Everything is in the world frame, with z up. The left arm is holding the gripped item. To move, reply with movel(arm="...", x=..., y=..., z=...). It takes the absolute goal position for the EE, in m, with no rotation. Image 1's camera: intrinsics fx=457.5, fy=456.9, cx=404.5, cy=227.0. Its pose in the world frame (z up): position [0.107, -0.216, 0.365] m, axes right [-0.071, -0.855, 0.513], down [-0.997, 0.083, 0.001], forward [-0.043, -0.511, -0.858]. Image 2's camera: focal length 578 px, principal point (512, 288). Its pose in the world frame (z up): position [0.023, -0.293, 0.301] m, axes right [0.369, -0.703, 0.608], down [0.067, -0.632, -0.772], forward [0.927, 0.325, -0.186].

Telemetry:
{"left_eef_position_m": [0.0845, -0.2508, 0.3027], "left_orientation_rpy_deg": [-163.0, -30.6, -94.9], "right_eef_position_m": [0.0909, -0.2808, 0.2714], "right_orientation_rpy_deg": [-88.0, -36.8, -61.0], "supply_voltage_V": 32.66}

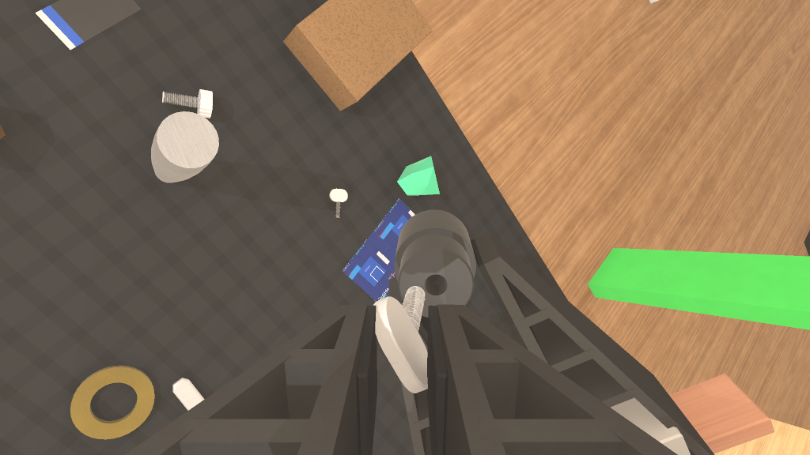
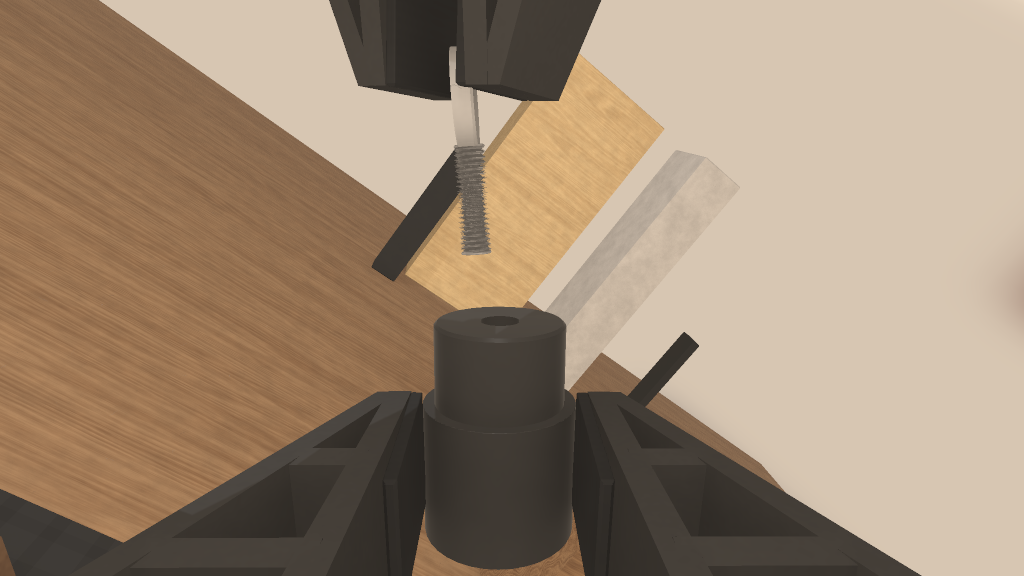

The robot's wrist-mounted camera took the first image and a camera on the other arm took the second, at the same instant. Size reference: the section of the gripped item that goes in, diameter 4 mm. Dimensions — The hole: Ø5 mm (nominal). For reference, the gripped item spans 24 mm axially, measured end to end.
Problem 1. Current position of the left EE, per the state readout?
[0.0845, -0.2508, 0.3027]
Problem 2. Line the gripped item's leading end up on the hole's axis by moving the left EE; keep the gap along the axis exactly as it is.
movel(arm="left", x=0.0829, y=-0.2544, z=0.3047)
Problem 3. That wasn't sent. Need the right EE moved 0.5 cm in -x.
movel(arm="right", x=0.0859, y=-0.2808, z=0.2714)
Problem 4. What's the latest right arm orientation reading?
[-88.0, -36.8, -61.0]
